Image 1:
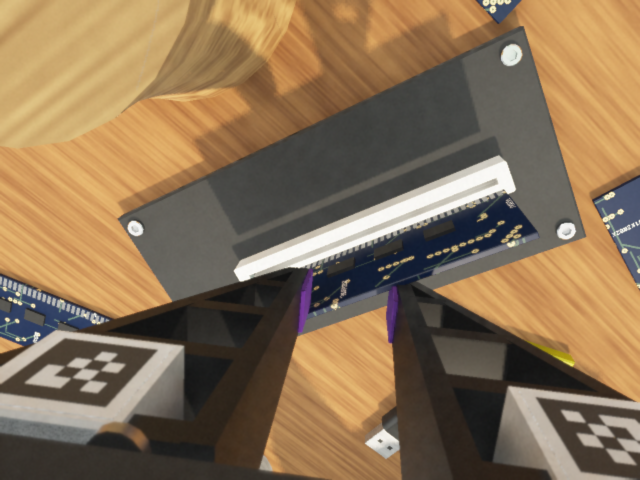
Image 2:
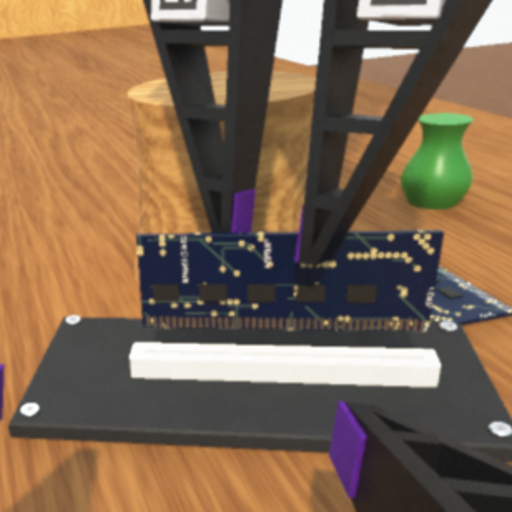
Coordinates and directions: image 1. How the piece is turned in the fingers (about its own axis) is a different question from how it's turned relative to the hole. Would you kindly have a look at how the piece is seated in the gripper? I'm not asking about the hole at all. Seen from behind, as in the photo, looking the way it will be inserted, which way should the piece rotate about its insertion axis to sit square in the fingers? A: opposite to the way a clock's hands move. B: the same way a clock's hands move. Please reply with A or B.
B

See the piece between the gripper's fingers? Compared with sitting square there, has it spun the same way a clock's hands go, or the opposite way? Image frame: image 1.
It has spun the opposite way to a clock's hands, by 30°.
